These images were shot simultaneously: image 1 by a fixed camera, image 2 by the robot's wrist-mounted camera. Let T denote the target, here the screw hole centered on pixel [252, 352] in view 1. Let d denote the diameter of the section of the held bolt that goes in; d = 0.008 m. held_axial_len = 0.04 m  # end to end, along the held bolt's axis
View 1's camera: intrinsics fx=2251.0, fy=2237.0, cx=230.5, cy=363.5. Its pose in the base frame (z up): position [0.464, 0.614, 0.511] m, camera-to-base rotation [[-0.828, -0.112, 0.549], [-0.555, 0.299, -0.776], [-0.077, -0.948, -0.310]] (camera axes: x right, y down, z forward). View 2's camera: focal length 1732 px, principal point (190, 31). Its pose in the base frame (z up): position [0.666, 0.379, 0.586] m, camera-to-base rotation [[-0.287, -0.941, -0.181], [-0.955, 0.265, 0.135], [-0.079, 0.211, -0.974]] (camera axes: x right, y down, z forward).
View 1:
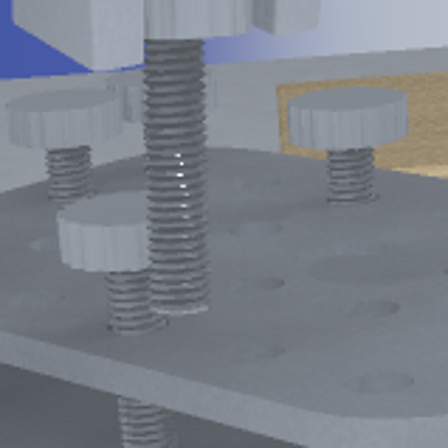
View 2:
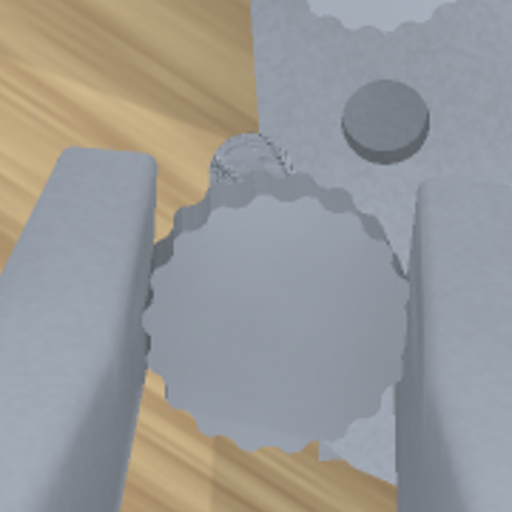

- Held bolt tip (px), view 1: (180, 308)
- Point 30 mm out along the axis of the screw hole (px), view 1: (234, 126)
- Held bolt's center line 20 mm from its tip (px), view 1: (176, 148)
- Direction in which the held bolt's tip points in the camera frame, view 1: [0.02, 0.97, 0.23]
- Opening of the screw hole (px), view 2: (385, 122)
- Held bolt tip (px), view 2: (250, 172)
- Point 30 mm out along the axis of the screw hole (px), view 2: (397, 220)
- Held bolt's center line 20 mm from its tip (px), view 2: (262, 237)
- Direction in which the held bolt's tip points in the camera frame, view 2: [-0.02, -0.19, 0.98]
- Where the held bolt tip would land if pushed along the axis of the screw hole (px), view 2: (254, 143)
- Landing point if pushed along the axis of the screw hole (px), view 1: (186, 381)
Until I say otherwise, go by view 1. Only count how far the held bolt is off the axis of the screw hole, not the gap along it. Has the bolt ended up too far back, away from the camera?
No
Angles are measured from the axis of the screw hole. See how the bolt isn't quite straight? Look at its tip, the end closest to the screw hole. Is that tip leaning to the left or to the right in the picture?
Left
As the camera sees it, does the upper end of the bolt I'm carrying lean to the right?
Yes
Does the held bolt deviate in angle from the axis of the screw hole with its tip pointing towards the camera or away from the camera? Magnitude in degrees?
4 degrees towards
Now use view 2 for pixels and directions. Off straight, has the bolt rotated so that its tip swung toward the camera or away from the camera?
Away from the camera
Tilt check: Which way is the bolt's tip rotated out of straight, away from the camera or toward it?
The tip is rotated 2° away from the camera.
